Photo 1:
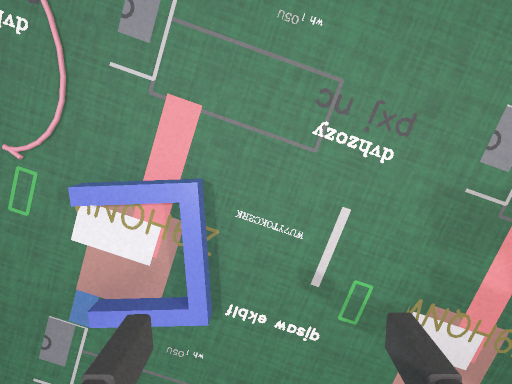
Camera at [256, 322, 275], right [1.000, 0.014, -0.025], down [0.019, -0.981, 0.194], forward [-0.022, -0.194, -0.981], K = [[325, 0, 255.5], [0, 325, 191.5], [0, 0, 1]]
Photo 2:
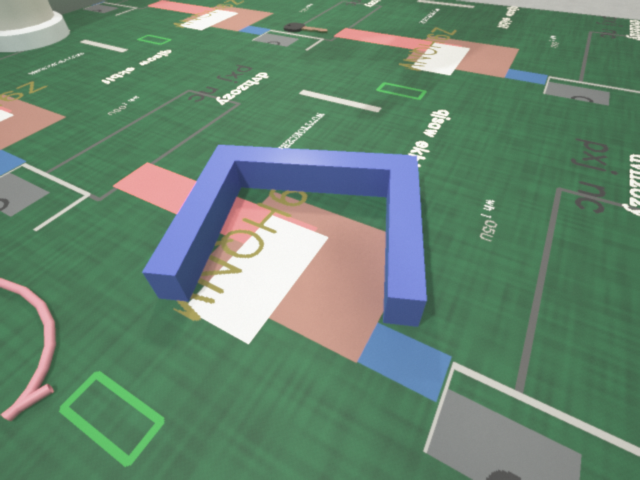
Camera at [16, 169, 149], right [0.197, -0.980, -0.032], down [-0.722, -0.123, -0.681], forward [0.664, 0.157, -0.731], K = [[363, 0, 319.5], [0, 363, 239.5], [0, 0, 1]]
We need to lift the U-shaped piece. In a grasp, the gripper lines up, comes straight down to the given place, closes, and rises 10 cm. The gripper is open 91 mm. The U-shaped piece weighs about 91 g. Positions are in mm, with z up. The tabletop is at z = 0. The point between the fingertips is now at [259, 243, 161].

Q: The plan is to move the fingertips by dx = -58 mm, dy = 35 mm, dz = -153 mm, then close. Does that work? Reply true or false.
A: false
